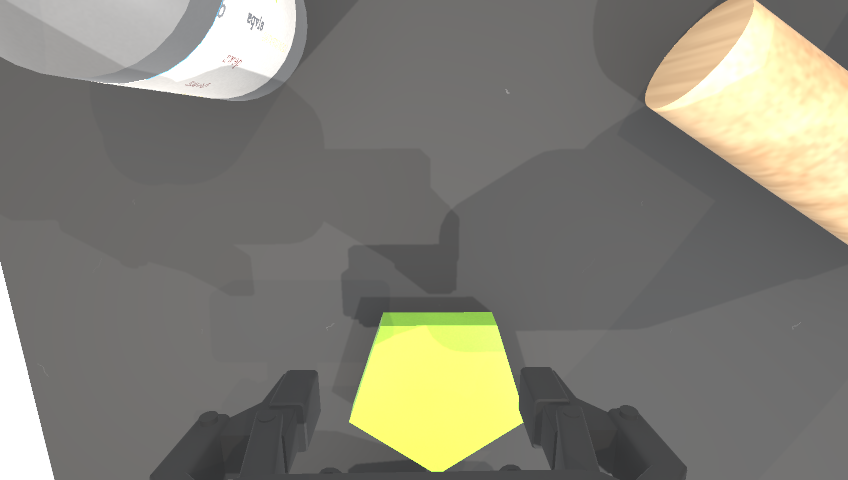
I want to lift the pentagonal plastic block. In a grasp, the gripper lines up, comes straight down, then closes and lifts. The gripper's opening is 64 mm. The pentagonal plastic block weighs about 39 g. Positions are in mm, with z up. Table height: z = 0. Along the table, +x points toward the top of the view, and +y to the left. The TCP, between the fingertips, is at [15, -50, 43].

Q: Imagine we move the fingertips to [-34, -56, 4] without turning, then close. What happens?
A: It slips out as the fingers close.
